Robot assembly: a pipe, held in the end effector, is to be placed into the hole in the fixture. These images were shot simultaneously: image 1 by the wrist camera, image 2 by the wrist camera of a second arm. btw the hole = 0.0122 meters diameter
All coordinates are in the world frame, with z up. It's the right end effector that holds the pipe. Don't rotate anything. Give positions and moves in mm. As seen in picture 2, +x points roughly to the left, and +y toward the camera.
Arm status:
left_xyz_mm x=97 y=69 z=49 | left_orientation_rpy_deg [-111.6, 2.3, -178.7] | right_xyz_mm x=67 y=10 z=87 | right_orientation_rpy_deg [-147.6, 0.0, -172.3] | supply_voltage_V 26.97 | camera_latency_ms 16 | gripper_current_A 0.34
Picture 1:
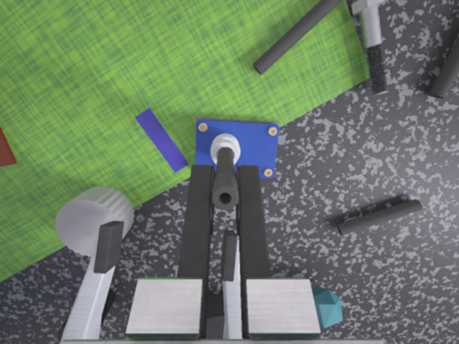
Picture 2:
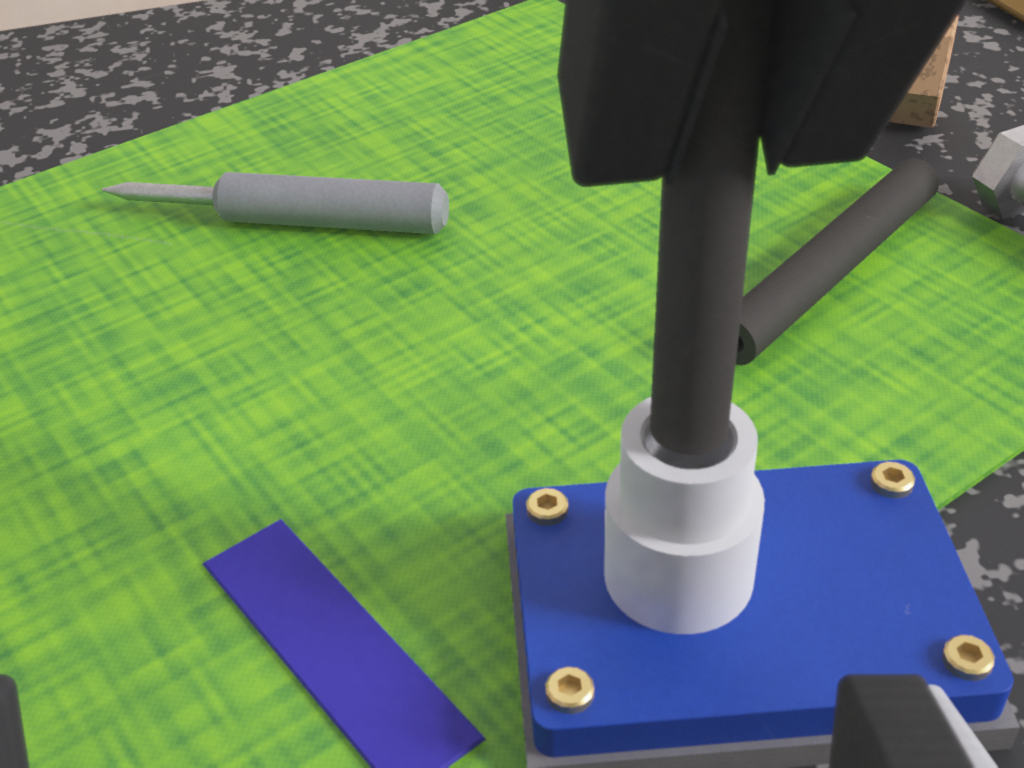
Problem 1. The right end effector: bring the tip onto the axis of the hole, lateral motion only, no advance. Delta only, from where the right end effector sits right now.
x=0 y=0 z=0

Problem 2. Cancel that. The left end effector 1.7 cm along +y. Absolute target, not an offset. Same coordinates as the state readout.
x=97 y=86 z=49
